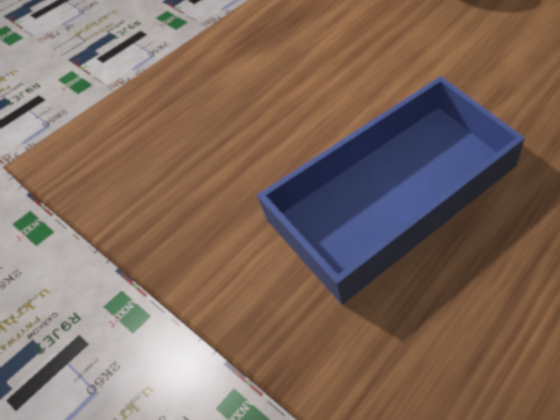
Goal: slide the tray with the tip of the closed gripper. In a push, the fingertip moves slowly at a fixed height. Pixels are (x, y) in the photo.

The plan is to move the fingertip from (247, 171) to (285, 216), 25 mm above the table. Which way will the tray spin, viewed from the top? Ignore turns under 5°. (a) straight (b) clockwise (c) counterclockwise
c
